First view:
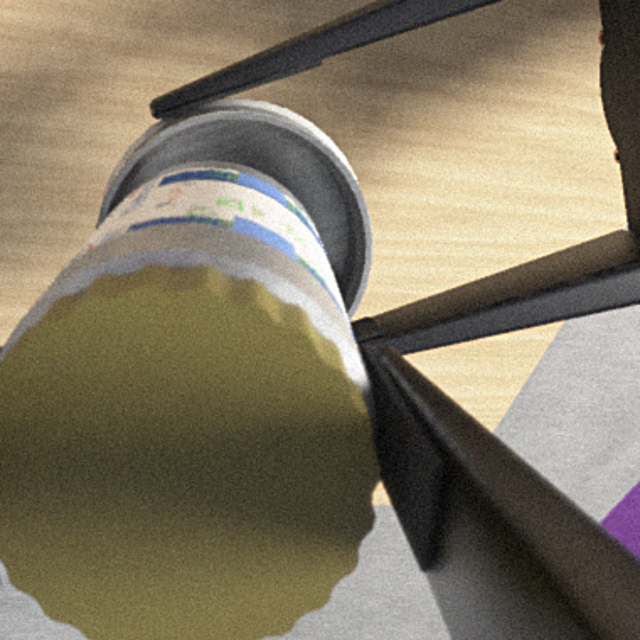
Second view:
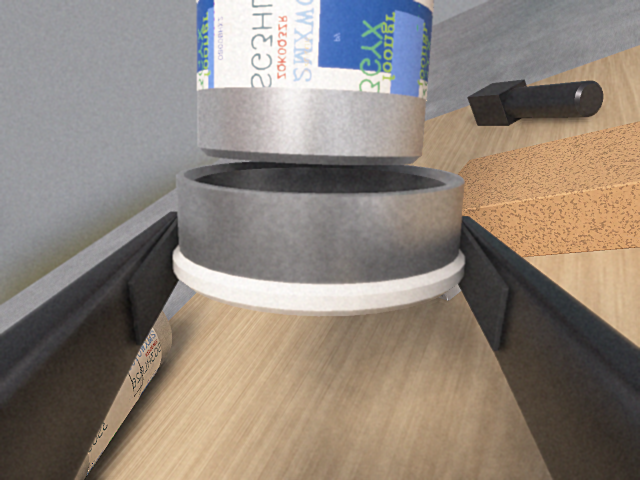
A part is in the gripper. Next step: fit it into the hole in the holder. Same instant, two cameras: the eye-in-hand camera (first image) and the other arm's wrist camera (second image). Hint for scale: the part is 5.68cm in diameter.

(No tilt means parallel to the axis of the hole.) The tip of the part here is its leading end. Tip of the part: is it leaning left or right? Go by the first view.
Right.
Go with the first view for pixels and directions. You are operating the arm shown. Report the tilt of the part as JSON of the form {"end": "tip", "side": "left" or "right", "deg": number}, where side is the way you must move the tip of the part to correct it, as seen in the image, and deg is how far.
{"end": "tip", "side": "left", "deg": 3}
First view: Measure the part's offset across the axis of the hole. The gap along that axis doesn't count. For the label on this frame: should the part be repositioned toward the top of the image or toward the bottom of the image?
Top
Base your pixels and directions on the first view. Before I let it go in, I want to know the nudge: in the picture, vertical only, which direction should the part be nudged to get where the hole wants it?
Up
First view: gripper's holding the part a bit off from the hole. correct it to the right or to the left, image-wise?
to the right
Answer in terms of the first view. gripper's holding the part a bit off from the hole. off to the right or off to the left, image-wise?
to the left
